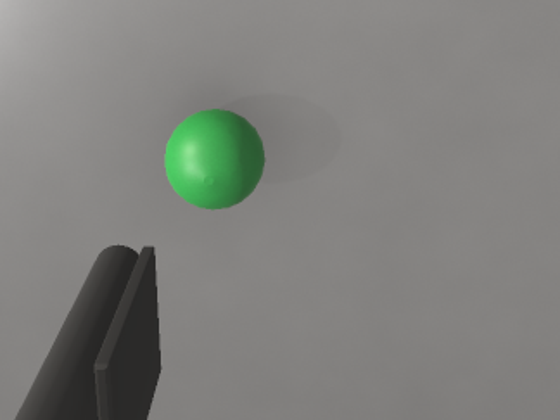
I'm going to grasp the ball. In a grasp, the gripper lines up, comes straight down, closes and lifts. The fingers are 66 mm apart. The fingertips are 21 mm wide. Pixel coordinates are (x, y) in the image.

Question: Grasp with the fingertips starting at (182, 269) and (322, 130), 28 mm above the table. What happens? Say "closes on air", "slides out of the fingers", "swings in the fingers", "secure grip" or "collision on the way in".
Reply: slides out of the fingers
